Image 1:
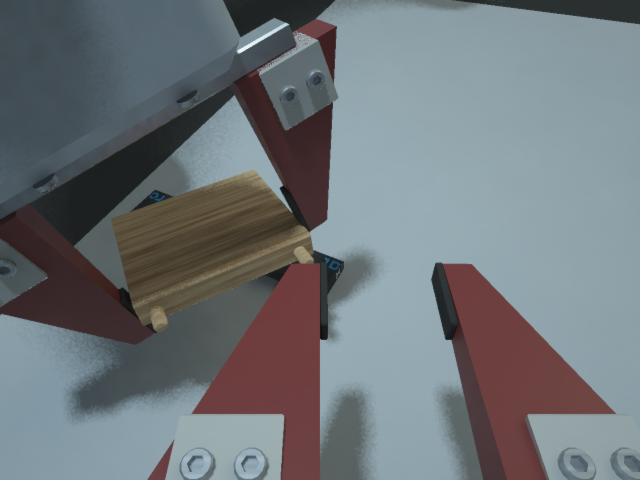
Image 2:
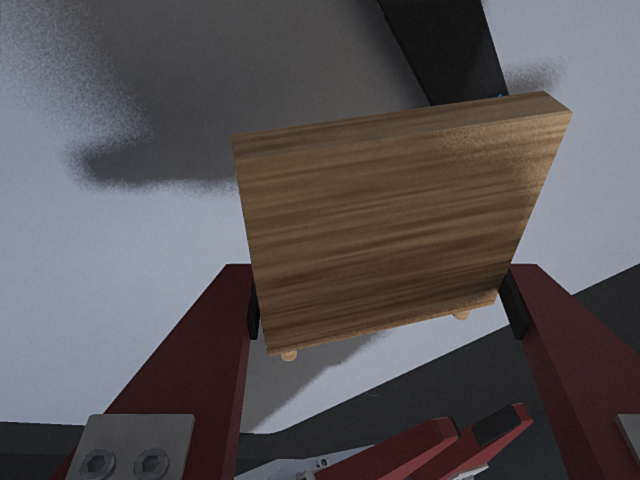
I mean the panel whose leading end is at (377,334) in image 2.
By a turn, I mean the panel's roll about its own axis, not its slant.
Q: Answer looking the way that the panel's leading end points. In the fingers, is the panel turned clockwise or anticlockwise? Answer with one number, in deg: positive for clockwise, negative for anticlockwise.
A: -15

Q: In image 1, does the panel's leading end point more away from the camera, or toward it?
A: toward
